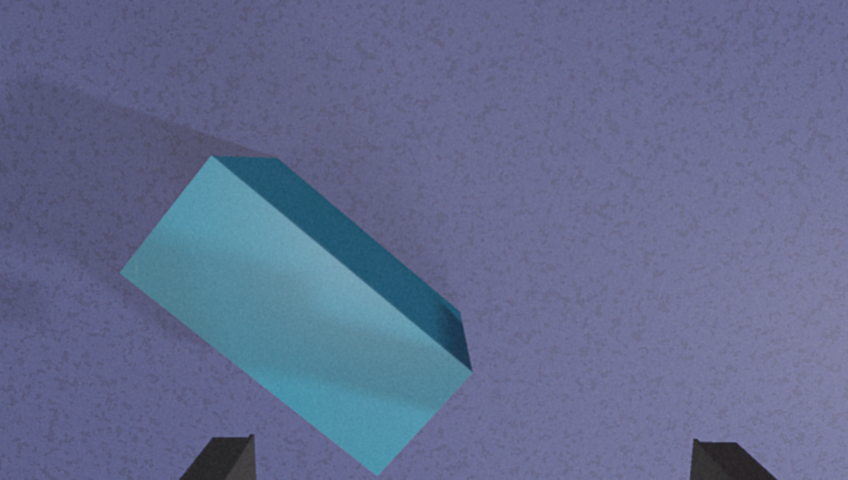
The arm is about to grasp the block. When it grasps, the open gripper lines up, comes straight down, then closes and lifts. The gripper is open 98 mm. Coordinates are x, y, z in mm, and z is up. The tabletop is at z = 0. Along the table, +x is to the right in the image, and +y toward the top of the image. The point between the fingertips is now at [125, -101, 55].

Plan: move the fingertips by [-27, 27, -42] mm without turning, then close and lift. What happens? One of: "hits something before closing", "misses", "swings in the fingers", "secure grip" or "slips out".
secure grip
